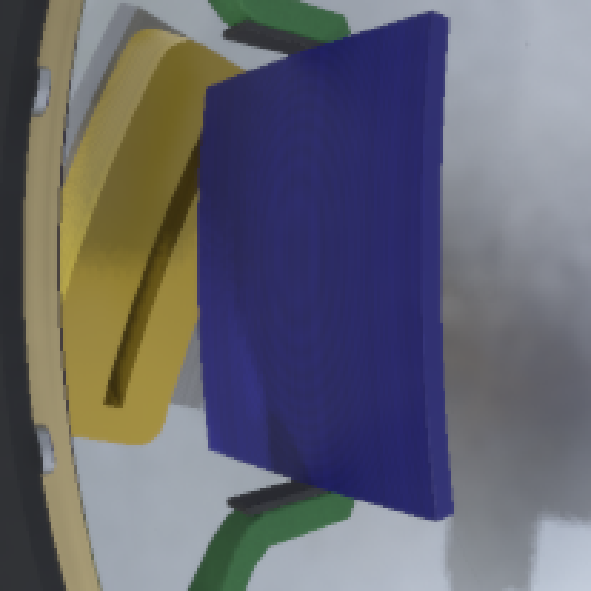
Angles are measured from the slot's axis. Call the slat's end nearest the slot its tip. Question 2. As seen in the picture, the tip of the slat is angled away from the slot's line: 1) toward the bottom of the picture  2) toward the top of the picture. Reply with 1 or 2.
1

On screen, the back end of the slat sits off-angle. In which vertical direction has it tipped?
Up

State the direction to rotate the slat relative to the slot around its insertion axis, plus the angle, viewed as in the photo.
clockwise, 16°

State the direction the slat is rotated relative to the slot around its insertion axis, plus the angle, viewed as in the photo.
counterclockwise, 16°

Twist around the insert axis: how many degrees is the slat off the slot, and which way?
16°, counterclockwise

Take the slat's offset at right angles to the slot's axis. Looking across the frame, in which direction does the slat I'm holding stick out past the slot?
To the right.

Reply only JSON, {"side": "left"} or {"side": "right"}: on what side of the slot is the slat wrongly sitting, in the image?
{"side": "right"}

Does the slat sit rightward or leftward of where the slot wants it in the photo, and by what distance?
Rightward, 5.0 mm

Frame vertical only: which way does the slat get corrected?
Toward the bottom

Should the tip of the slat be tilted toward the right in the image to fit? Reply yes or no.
yes

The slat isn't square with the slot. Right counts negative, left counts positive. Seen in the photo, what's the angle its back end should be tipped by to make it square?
16°
